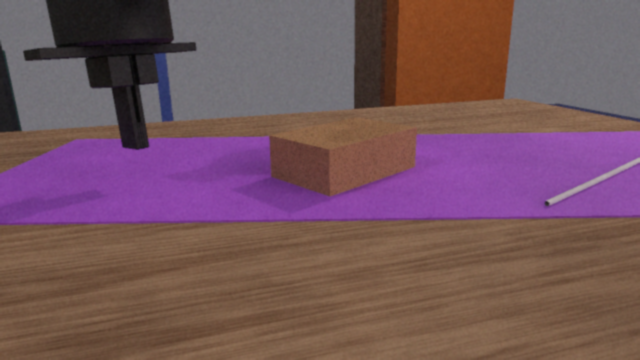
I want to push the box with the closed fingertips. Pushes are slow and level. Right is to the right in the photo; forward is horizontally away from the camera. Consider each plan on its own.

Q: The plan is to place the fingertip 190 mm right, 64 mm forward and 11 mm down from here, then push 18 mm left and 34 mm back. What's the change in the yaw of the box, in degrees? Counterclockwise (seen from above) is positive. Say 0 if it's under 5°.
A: -6

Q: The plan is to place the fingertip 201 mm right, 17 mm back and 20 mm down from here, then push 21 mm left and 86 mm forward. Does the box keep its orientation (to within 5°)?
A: No.

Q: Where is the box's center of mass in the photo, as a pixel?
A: [345, 151]

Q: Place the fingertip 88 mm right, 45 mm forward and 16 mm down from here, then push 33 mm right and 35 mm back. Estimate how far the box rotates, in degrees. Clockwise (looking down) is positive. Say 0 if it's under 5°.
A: -26

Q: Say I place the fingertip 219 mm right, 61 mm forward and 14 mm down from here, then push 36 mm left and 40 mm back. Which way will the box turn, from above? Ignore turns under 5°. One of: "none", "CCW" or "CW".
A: CW

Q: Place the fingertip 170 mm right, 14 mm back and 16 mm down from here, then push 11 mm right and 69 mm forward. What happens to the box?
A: It slides, and turns counterclockwise by about 30° (seen from above).

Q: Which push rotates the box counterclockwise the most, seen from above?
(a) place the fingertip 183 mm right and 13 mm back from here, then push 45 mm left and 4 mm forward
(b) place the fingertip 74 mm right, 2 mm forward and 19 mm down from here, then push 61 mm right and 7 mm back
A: (b)

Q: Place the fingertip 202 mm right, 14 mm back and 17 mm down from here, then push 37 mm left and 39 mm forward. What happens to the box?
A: It slides, and turns counterclockwise by about 20° (seen from above).
